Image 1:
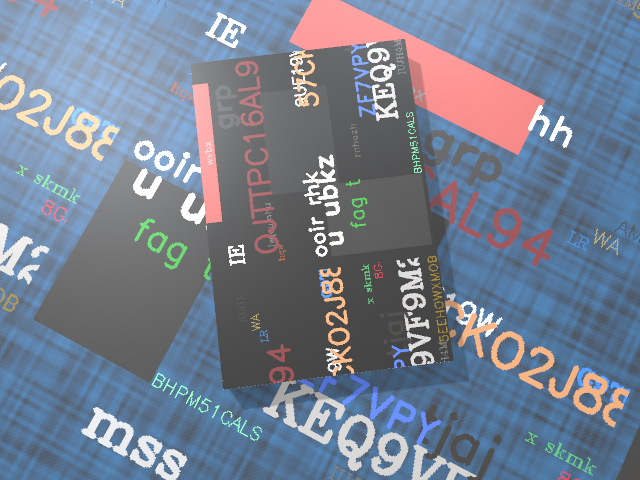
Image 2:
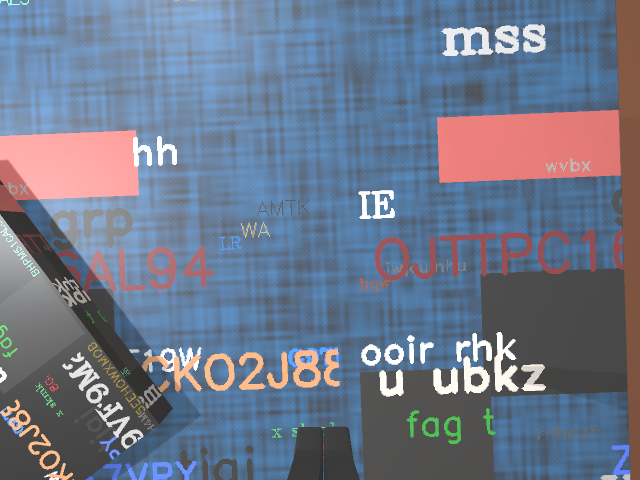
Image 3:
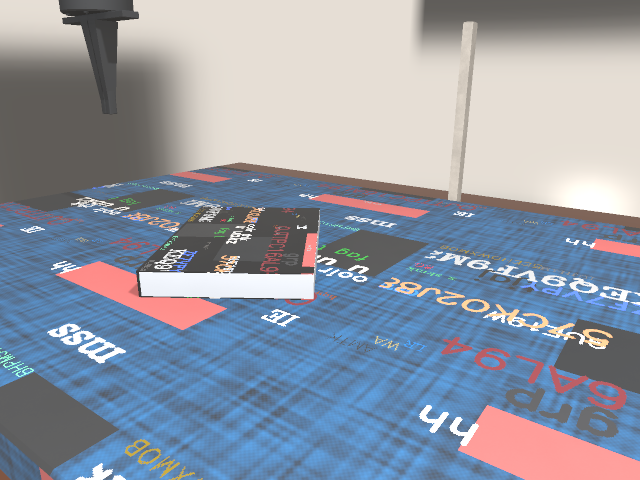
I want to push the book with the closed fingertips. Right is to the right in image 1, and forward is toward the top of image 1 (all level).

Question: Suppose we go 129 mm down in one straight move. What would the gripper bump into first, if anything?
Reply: The table
